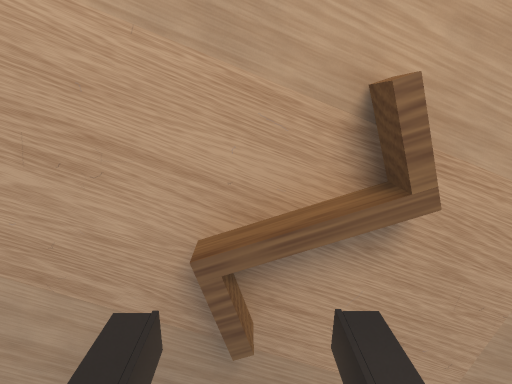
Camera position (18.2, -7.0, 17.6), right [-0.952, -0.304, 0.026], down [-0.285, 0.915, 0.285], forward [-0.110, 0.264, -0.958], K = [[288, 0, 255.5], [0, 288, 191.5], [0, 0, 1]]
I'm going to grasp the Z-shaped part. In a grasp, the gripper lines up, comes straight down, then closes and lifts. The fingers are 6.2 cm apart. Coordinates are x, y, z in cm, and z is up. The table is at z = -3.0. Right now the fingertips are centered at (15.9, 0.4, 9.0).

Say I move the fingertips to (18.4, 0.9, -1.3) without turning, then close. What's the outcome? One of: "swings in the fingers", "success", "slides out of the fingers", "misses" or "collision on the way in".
collision on the way in

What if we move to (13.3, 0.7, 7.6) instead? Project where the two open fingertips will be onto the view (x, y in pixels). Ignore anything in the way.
(230, 326) and (376, 324)
